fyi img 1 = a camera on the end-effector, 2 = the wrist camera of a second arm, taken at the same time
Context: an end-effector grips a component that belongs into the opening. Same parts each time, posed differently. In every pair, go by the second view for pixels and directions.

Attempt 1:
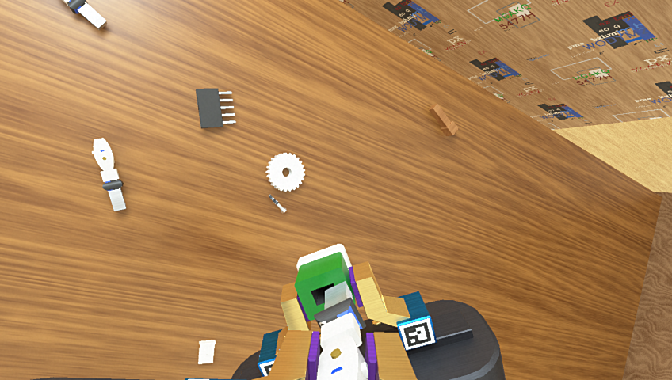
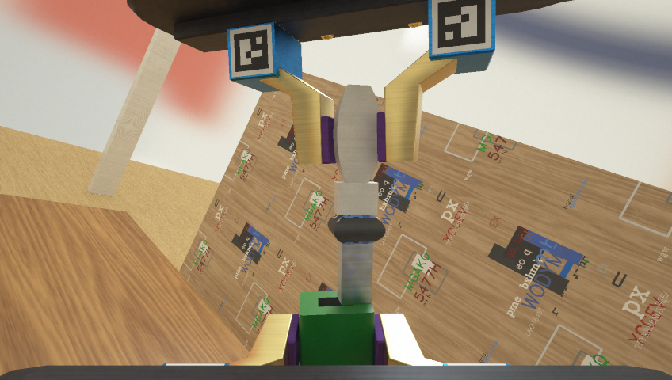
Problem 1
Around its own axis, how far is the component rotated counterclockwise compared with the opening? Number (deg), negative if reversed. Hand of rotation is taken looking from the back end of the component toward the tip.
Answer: 6

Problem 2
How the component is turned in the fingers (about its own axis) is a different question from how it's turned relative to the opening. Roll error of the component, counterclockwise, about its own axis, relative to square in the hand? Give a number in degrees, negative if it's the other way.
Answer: 27

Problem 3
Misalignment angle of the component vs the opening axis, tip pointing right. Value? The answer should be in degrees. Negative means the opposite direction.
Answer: -1

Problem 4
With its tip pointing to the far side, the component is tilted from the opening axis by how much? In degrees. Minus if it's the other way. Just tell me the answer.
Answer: 0

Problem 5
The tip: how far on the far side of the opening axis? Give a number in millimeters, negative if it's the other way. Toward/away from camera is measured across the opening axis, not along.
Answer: 0

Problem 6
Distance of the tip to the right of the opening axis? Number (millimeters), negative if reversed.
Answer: 7

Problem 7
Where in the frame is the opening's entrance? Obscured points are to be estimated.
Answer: [334, 301]

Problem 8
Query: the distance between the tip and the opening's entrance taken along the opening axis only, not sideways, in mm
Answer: 0 mm

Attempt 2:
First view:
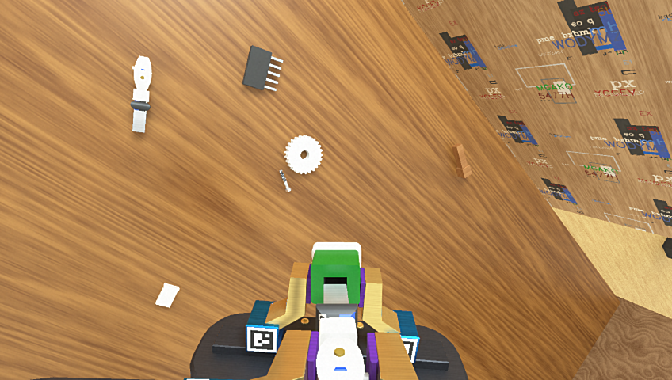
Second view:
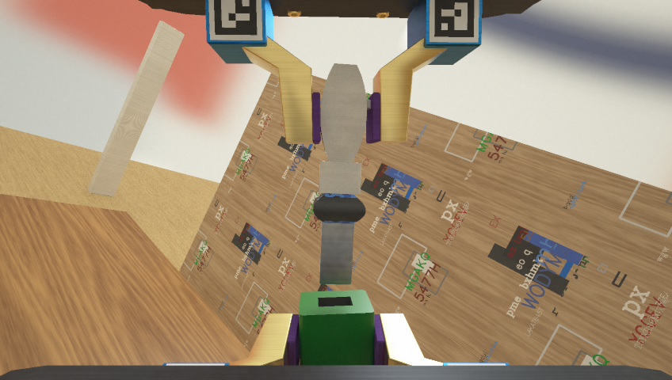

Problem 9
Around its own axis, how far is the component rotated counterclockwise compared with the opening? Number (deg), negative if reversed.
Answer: -1

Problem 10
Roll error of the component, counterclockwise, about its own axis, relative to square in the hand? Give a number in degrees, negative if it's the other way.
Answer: 0

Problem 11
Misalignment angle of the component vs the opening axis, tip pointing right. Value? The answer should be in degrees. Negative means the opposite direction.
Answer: -3

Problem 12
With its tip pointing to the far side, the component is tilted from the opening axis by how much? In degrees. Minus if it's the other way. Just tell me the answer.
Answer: 0

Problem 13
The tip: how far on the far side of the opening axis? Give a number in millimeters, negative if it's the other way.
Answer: 0

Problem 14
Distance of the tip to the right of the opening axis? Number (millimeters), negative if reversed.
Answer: 0

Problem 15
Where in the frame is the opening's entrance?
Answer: [334, 301]

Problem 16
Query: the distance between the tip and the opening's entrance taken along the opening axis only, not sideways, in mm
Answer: 7 mm

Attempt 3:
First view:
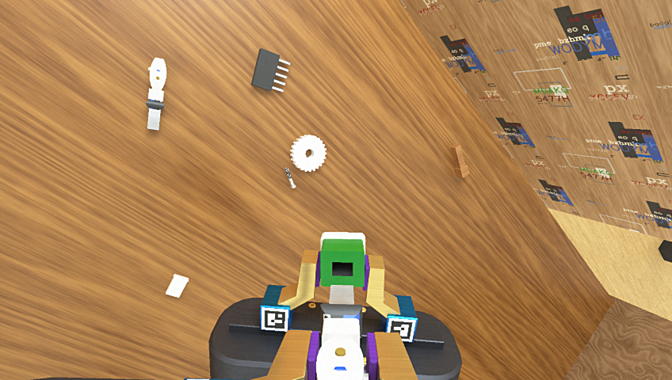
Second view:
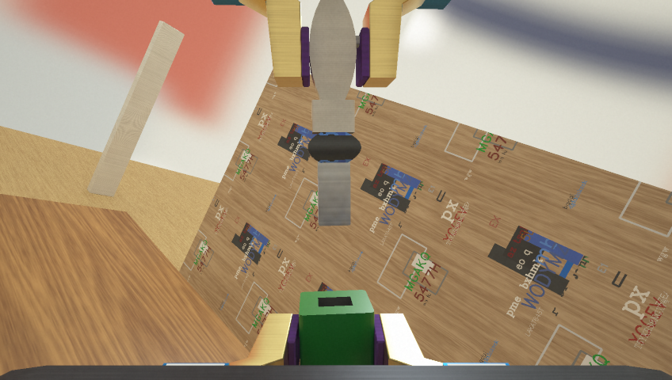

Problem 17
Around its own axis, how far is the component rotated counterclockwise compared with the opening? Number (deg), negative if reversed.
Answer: 0

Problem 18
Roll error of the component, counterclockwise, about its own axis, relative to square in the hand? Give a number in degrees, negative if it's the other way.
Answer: 0

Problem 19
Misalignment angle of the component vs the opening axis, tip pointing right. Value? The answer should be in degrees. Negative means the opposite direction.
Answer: 0

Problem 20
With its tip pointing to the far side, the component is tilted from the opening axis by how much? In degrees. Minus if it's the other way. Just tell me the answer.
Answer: 0

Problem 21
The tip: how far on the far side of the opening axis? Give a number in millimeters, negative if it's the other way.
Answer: 0

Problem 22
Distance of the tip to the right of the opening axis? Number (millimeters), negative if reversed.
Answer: 0

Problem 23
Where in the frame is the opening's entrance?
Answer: [334, 301]

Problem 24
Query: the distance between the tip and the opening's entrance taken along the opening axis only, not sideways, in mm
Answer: 27 mm

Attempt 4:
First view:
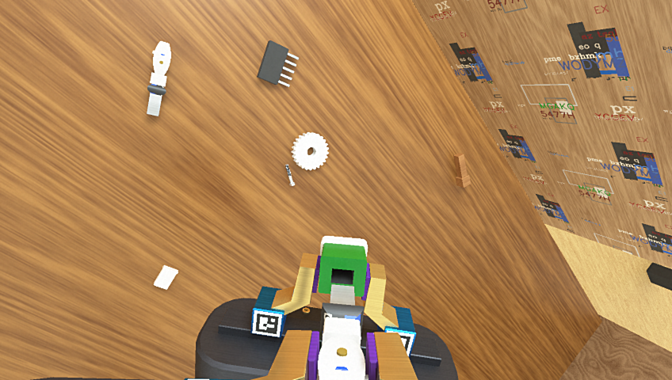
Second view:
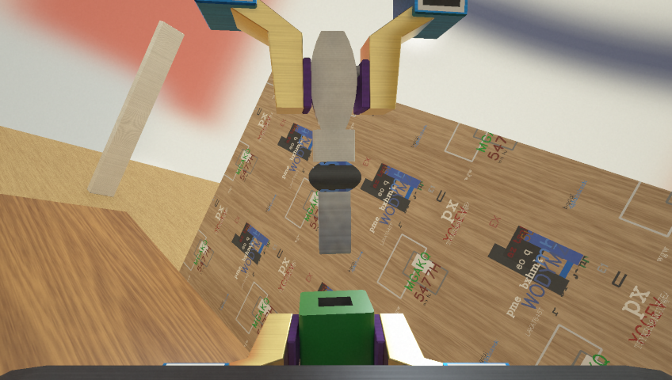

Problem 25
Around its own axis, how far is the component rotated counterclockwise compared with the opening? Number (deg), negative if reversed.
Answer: 0

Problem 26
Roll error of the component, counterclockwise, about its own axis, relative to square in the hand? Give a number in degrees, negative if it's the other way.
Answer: -4

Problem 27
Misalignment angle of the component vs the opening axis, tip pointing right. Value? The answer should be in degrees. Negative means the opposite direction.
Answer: 0

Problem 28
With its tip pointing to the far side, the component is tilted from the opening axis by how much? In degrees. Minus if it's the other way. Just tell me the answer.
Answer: 0

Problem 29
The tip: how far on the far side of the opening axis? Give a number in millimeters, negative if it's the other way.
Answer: 0

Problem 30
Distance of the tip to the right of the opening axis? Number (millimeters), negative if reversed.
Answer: 0

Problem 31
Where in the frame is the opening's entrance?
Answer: [334, 301]

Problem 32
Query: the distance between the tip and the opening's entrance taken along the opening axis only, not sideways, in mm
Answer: 17 mm
